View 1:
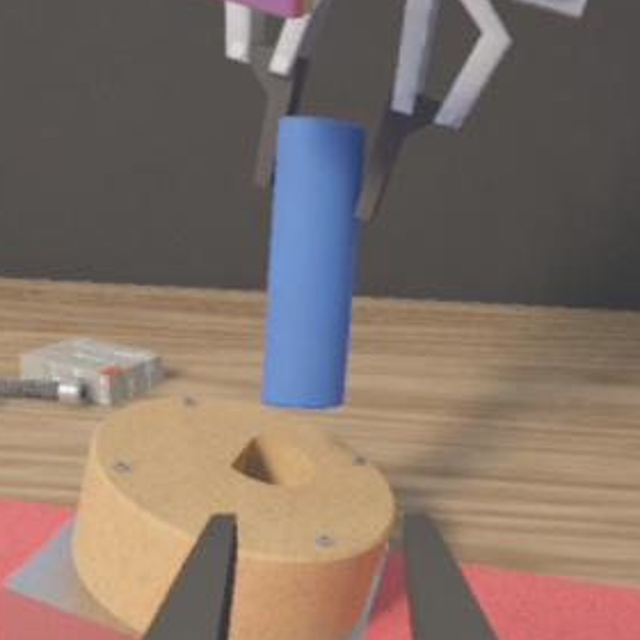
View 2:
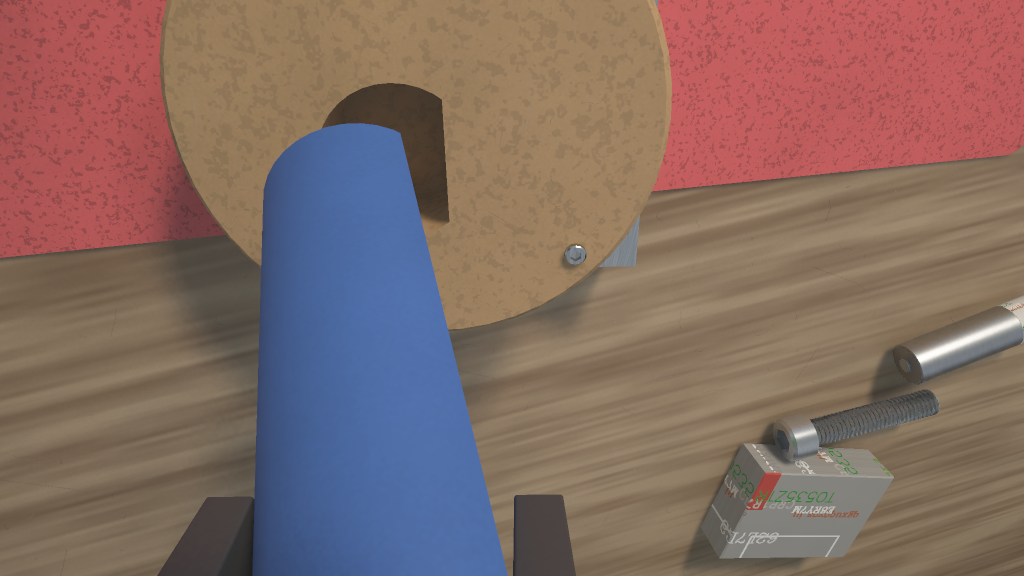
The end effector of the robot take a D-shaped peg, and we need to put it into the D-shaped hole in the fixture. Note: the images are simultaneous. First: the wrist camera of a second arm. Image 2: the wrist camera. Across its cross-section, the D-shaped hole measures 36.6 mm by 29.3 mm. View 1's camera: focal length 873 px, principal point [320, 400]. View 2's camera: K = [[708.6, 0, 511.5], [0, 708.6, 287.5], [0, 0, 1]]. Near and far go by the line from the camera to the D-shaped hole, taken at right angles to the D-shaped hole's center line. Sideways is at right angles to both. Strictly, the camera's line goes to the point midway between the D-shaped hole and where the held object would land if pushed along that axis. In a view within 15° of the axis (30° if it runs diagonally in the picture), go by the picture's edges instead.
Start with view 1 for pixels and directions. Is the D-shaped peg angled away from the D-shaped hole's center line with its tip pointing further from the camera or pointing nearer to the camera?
nearer
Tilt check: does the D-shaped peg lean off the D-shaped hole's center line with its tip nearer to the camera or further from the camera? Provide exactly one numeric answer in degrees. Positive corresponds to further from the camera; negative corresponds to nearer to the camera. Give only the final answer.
-15
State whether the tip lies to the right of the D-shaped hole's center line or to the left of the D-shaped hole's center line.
right
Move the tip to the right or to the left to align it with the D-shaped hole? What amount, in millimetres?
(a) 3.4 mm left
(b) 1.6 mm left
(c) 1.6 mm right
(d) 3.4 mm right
a
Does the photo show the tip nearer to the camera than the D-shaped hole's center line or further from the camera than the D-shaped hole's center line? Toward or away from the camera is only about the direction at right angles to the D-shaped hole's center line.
nearer
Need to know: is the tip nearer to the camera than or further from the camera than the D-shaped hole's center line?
nearer
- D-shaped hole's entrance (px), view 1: [269, 460]
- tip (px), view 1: [295, 401]
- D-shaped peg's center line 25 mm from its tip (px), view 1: [300, 331]
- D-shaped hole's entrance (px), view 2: [397, 164]
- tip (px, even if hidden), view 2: [356, 200]
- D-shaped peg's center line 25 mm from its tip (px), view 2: [368, 284]
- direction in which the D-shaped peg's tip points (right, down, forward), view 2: [-0.23, -0.66, 0.72]
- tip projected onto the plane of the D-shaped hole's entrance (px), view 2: [380, 153]
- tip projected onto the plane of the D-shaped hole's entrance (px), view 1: [277, 466]
